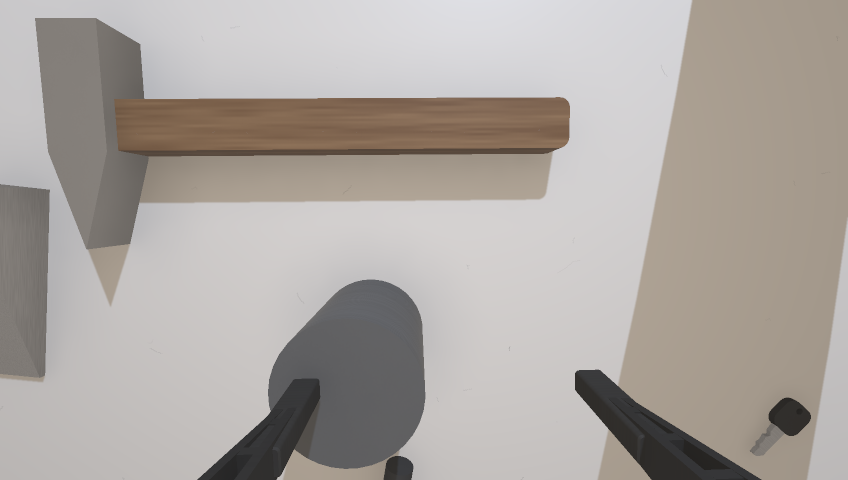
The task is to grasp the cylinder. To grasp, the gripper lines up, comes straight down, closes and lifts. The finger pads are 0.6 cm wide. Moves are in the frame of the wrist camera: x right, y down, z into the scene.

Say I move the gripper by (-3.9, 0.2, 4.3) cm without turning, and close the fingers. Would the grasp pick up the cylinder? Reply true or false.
true

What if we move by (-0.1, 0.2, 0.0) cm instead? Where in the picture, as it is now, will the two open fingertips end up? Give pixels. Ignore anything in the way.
(317, 393) and (571, 385)

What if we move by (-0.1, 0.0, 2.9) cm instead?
(335, 362) and (545, 356)

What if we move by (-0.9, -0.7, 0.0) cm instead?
(297, 370) and (551, 363)

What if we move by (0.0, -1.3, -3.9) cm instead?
(279, 399) and (632, 388)
